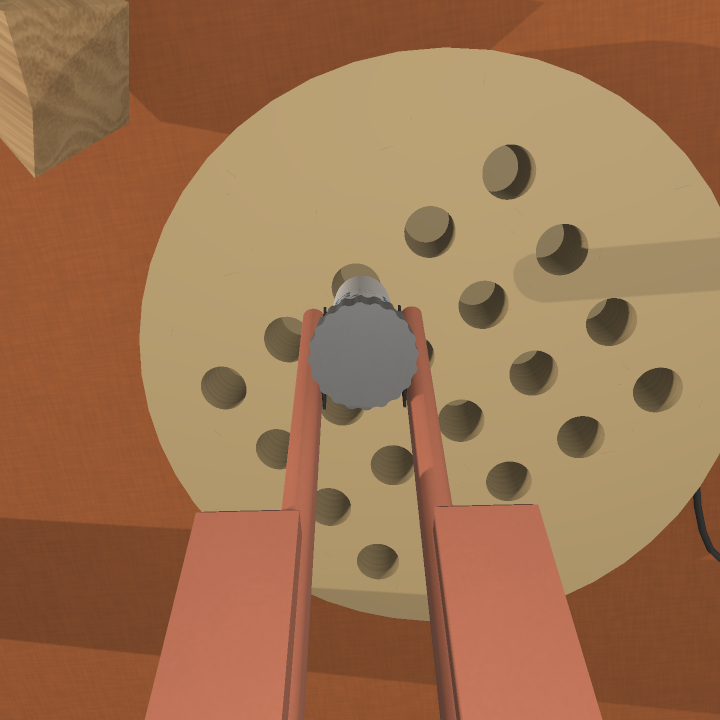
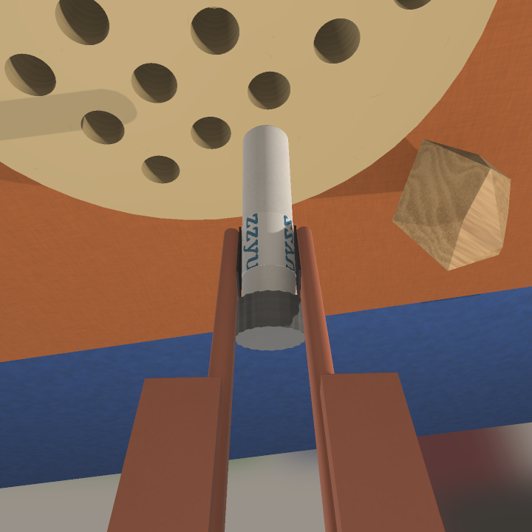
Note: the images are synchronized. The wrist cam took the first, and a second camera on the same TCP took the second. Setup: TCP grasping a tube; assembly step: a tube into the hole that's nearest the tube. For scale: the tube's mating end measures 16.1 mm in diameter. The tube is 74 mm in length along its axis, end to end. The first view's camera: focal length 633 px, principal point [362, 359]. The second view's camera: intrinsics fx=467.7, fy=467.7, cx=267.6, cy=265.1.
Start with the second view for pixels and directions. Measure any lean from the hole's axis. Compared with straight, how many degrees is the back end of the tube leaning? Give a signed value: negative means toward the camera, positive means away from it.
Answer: +6°
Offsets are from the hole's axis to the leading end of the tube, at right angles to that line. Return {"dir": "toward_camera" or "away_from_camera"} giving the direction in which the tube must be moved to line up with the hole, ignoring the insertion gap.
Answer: {"dir": "toward_camera"}
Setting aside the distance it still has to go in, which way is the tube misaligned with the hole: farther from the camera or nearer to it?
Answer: Farther
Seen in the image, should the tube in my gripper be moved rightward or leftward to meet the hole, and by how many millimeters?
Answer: Rightward, 4 mm
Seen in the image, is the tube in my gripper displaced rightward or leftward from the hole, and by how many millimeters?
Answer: Leftward, 4 mm
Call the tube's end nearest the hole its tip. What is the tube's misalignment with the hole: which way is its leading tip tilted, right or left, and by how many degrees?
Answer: Right, 4 degrees
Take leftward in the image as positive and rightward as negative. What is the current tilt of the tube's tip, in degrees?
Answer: -4°
